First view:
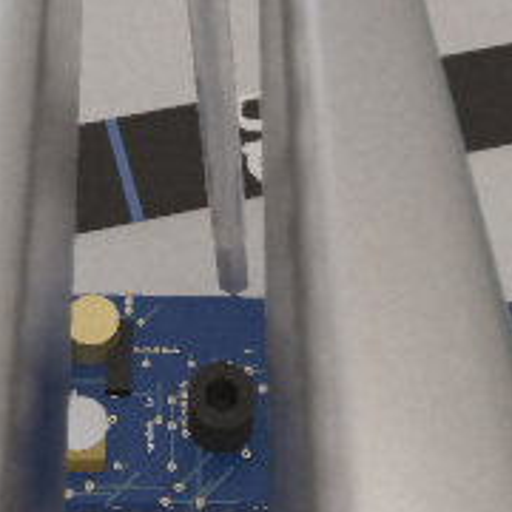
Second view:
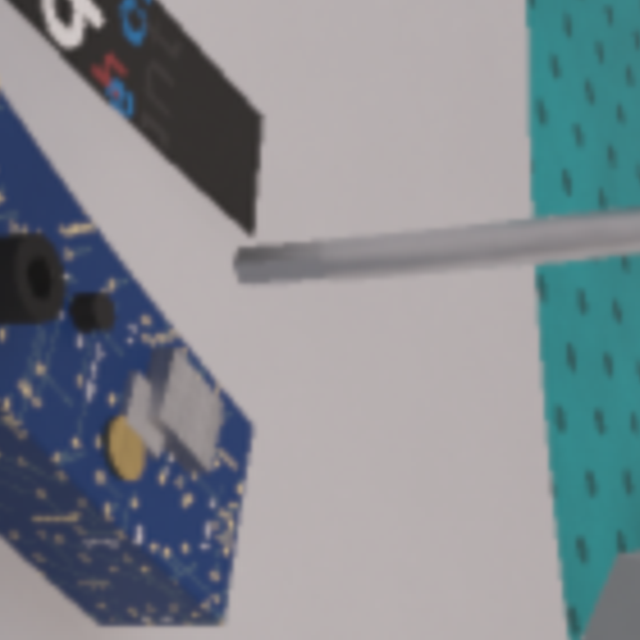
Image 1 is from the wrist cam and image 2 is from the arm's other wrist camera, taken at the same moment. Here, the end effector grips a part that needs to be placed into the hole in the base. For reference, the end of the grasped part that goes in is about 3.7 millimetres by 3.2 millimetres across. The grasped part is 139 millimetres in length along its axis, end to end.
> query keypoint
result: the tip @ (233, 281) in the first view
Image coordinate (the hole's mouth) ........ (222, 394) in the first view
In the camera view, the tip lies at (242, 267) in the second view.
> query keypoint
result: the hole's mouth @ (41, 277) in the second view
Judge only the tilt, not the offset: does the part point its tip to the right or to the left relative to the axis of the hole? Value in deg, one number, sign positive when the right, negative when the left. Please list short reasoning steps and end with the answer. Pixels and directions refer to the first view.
Tip at (233, 281)
30 mm back along its center line: (219, 123)
If it were straight, that would be at (251, 92)
The difference has a component of 29.0 px to the left
At about 10.31 px/mm, that's 29.0 / 10.31 = 2.8 mm
Its tail end leans asin(2.8 / 30) = 5° that way, so its tip points to the right
=> 5
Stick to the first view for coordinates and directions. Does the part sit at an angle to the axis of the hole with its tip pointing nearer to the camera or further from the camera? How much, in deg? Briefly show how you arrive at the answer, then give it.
If it were straight, the part would be seen about 35° from end-on
It's seen about 28° from end-on
Its tail end leans 35 - 28 = 7° nearer to the camera, so its tip points further from the camera
=> further, 7 degrees
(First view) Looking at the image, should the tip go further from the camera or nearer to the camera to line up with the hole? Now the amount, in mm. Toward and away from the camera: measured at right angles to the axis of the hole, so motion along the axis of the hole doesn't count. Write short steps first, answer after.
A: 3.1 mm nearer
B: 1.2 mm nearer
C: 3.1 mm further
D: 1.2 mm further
The first view: tip at (233, 281), hole at (222, 394)
The second view: tip at (242, 267), hole at (41, 277)
Let g be the gap along the axis, d the offset away from the first view's camera, and s the offset to the right in the first view
s ≈ 0.1 mm
In the first view it looks 11.1 mm out along the axis: 0.52 g + 0.86 d = 11.1
In the second view it looks 18.4 mm out along the axis: 0.81 g + 0.43 d + 0.39 s = 18.4
Solving: g = 23.3 mm, d = -1.2 mm
=> D
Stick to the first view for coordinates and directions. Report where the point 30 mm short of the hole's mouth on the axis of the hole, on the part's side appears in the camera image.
(237, 233)
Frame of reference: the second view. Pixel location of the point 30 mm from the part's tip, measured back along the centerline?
(534, 241)
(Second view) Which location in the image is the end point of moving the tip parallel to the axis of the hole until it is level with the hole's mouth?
(38, 284)
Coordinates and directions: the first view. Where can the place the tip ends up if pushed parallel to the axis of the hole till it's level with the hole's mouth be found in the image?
(222, 401)
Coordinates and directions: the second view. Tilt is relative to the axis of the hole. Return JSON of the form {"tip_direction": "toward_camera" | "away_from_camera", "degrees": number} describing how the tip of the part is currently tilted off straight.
{"tip_direction": "away_from_camera", "degrees": 9}
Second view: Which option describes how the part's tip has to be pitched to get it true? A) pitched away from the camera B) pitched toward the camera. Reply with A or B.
B
